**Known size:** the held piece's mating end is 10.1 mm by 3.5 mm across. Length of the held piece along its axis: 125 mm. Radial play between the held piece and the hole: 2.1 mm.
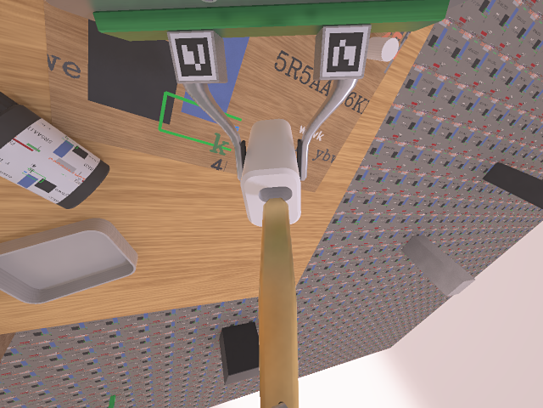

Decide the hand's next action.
It's lined up and straight, so slide it straight in.

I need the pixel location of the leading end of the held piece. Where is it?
(275, 200)

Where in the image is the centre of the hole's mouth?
(275, 194)

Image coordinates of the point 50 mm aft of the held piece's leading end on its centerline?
(277, 330)

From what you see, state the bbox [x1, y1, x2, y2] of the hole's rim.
[258, 186, 292, 202]

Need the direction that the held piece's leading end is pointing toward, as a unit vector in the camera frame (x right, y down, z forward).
[0.00, -0.63, 0.78]

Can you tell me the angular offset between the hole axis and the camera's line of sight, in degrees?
37°

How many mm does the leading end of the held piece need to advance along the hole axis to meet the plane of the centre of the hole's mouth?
3.0 mm

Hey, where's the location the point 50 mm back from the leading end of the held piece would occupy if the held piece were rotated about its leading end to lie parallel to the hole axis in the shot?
(277, 330)

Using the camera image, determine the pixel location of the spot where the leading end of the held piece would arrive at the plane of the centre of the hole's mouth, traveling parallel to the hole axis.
(275, 195)
